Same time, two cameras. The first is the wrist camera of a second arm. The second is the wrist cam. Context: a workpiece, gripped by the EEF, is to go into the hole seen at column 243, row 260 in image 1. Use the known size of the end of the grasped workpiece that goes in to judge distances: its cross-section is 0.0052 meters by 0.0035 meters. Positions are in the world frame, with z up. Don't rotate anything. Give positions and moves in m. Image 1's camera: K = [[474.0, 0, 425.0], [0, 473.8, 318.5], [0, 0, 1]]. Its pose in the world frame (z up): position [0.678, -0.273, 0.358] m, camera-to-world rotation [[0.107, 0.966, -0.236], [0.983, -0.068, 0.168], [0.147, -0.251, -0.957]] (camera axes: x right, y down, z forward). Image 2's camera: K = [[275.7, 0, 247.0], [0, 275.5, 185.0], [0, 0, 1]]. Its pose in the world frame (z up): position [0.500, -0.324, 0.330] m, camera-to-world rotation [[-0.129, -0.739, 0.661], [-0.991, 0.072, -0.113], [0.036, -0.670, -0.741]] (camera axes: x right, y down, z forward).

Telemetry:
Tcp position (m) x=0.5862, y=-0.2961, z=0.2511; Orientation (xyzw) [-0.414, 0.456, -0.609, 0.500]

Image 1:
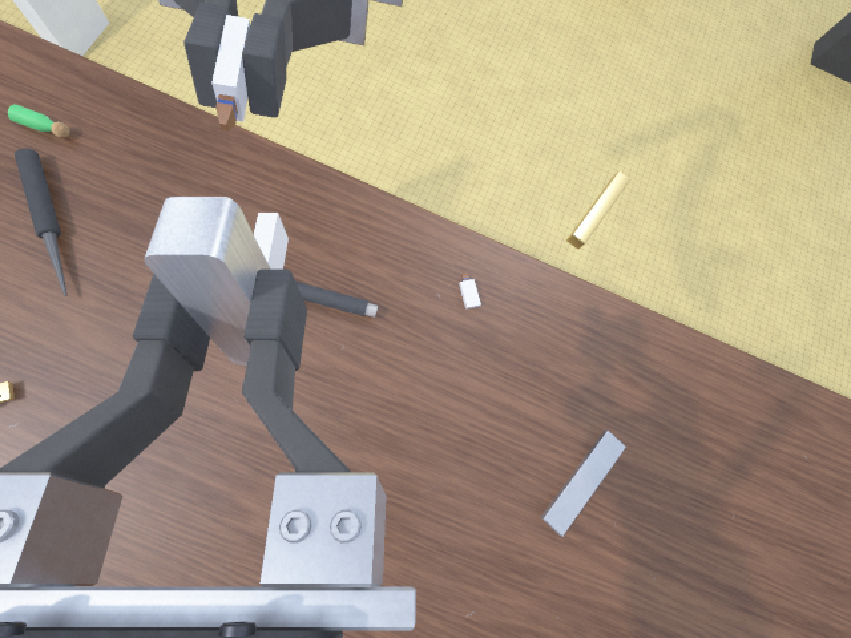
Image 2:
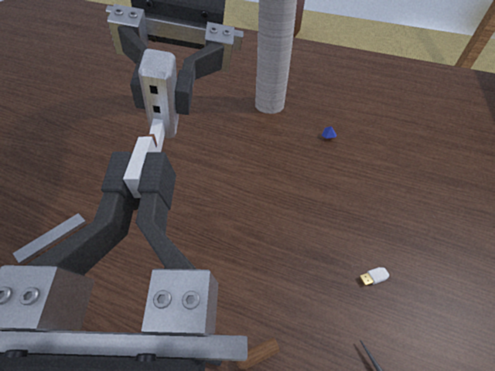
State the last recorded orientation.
[-0.414, 0.456, -0.609, 0.500]

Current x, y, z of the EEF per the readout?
x=0.5862, y=-0.2961, z=0.2511

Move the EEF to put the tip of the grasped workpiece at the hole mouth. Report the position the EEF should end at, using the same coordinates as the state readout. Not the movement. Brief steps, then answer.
Now at x=0.5862, y=-0.2961, z=0.2511
Move by x=0.0315, y=0.0027, z=-0.0069
x: 0.5862 + 0.0315 = 0.6177
y: -0.2961 + 0.0027 = -0.2934
z: 0.2511 - 0.0069 = 0.2442
=> x=0.6177, y=-0.2934, z=0.2442
